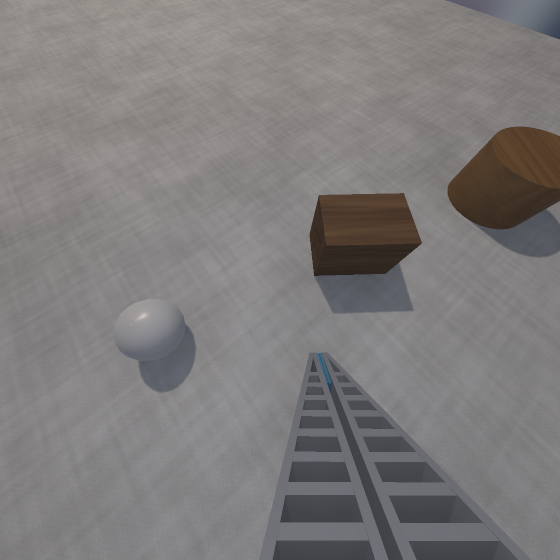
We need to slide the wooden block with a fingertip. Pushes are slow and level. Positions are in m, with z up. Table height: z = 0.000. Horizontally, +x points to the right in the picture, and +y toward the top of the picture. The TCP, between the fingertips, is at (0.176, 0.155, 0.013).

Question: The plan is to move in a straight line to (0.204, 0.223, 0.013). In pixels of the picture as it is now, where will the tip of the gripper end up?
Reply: (349, 257)

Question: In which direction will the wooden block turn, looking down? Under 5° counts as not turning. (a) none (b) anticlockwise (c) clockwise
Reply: a
